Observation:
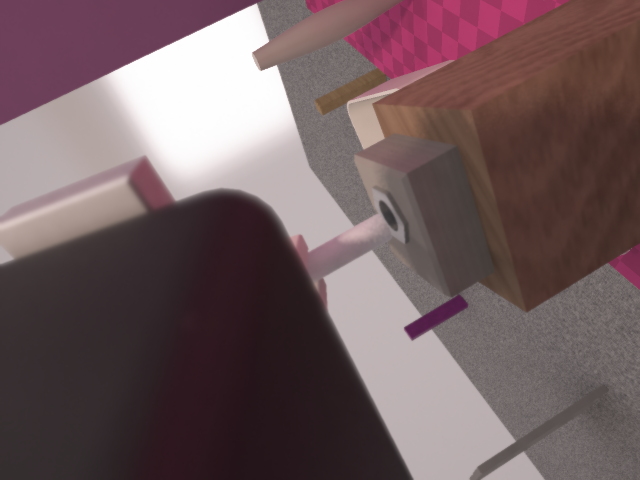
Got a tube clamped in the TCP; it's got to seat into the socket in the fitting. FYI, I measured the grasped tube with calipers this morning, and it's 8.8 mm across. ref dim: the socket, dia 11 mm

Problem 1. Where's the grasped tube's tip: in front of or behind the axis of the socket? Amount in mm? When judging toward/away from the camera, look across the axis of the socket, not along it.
In front, 1.7 mm

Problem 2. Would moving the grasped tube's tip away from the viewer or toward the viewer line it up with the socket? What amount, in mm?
Away, 1.7 mm

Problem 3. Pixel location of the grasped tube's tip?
(383, 226)

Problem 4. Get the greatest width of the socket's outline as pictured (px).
35 px

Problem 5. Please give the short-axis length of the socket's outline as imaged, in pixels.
10 px

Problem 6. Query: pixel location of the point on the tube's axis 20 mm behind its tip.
(326, 258)

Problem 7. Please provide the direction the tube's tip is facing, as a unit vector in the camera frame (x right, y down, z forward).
[0.87, -0.48, 0.11]

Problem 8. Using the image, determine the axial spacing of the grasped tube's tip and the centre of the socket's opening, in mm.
3.4 mm

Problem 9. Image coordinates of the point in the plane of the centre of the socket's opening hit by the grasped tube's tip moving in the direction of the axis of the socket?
(393, 221)

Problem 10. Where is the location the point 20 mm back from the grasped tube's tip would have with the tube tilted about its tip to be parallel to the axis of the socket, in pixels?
(326, 258)
